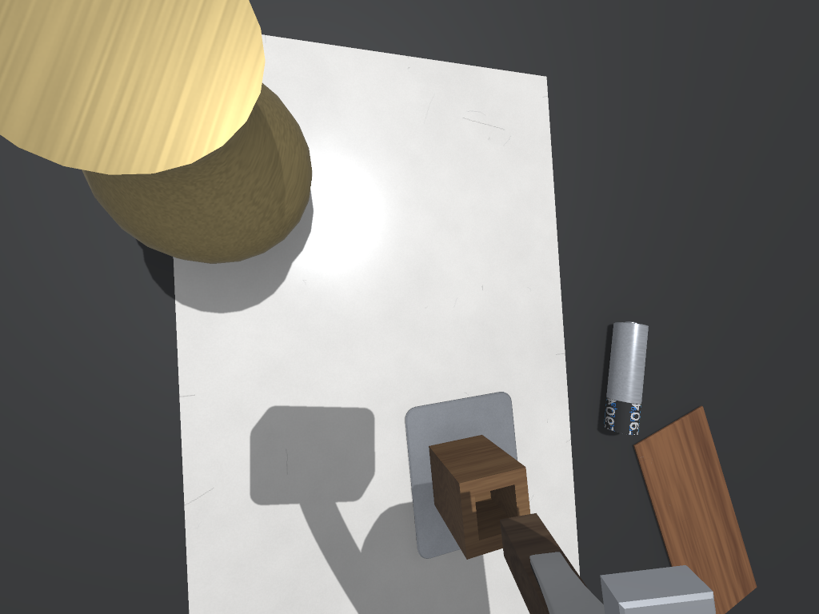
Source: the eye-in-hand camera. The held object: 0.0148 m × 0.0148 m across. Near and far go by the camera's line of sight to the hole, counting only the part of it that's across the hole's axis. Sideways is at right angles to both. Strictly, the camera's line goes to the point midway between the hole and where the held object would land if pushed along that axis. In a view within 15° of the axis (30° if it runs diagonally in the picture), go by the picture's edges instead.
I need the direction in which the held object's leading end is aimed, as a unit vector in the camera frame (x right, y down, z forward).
[-0.09, -0.03, 1.00]

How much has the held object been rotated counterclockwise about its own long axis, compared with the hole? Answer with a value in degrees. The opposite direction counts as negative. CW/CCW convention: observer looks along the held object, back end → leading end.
2

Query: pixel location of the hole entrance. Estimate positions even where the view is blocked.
(497, 511)

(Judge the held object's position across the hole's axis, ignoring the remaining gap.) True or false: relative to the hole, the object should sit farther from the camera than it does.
False

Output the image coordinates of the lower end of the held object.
(519, 533)

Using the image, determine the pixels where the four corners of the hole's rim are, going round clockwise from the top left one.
(474, 494), (514, 484), (519, 528), (479, 540)

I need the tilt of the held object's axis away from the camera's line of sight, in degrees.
40 deg

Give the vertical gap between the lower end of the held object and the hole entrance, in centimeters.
1.15 cm

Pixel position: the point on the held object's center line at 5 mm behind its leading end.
(524, 542)

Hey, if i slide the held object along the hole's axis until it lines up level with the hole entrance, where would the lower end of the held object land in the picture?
(504, 516)

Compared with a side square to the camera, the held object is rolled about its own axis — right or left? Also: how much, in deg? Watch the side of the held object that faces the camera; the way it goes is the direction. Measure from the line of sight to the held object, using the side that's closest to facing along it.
right, 22 deg

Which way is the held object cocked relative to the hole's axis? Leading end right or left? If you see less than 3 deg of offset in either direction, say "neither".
right

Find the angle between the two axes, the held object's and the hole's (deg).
11 deg
